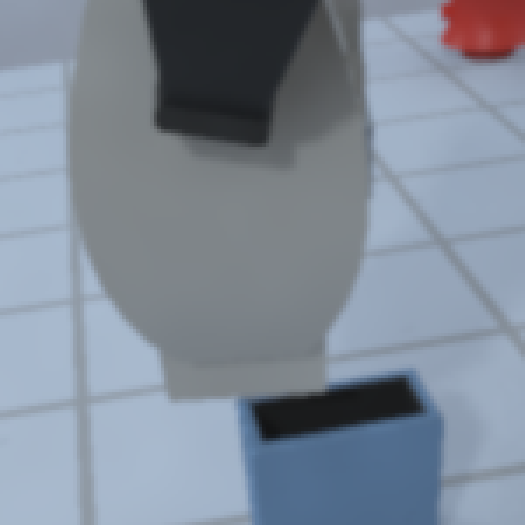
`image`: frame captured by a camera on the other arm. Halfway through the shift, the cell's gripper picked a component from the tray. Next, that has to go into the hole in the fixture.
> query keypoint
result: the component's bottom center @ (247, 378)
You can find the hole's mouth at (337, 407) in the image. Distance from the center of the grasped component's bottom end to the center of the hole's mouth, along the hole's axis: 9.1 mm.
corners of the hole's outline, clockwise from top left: (251, 402), (404, 375), (425, 412), (264, 441)
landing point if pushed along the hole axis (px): (253, 424)
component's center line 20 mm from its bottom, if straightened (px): (234, 263)
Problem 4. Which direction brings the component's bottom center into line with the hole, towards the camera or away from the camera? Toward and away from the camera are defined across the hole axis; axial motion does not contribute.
away
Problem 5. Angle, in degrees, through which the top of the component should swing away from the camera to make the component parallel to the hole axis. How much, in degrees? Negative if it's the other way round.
+7
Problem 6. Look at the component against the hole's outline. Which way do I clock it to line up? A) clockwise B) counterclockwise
B
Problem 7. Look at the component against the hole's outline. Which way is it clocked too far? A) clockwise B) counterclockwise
A
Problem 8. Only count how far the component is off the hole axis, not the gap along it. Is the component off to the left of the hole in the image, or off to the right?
It's off to the left.
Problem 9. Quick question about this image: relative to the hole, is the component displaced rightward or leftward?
It's displaced leftward.
